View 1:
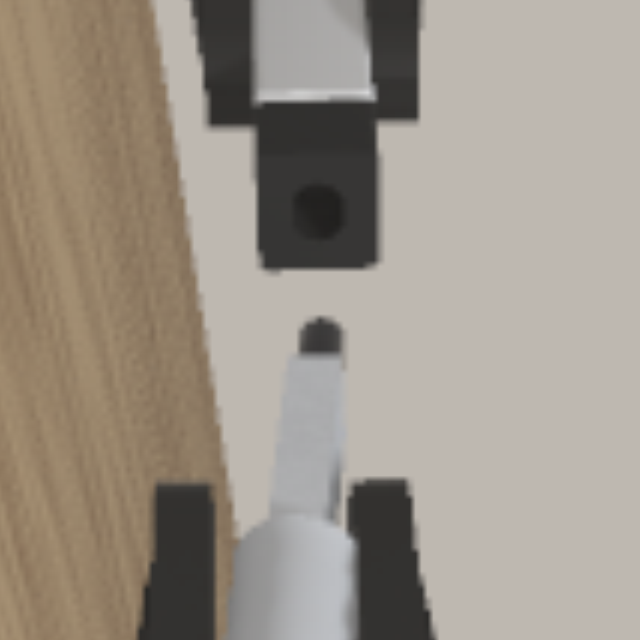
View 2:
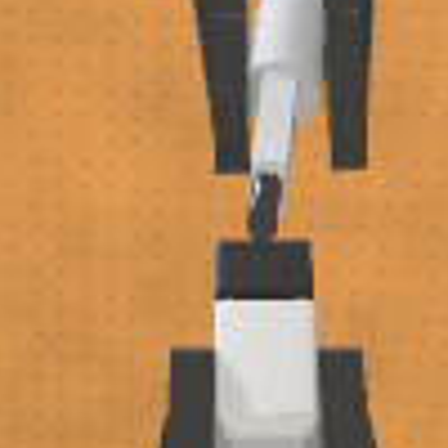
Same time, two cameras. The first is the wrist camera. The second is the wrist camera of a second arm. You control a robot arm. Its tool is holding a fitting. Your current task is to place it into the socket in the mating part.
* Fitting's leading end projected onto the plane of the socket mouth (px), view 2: (264, 302)
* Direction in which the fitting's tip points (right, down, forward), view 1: [0.08, -0.71, 0.70]
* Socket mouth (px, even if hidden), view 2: (263, 281)
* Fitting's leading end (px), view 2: (262, 224)
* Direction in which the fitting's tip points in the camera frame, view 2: [-0.09, 0.69, -0.72]
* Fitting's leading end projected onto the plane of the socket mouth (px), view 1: (317, 242)
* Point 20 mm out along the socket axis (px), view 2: (260, 153)
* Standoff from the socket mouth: 12 mm
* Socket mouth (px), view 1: (317, 212)
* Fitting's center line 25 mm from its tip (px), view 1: (296, 592)
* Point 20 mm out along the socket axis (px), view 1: (327, 385)
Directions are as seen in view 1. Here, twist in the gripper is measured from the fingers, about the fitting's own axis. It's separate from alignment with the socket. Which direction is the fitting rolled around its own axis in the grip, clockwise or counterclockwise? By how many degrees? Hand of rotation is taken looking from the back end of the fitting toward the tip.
Hard to tell from this view: probably between 0.0° and 28.0° counterclockwise. I'd look again from closer, or from another side.
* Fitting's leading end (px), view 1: (322, 341)
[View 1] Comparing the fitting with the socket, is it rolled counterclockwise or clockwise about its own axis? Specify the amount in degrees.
Can't tell exactly from this view: probably between 5.0° clockwise and 23.0° counterclockwise. A closer look or another angle would help.
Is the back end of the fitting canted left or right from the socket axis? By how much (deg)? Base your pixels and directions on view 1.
Left, 5.7°
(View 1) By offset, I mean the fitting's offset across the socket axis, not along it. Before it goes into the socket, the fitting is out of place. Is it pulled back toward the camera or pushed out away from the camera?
Pushed out
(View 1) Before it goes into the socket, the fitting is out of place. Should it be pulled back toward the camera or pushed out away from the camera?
Pulled back
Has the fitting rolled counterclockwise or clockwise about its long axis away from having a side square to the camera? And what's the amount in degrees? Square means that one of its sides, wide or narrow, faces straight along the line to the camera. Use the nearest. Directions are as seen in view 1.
Can't tell exactly from this view: probably between 16.0° clockwise and 12.0° counterclockwise. A closer look or another angle would help.
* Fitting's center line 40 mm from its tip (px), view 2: (291, 12)
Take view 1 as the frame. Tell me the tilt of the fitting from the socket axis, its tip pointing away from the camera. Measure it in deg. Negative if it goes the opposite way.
-0.5
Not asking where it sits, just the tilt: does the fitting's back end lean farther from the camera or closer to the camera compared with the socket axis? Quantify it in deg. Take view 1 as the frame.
Farther, 0.5°
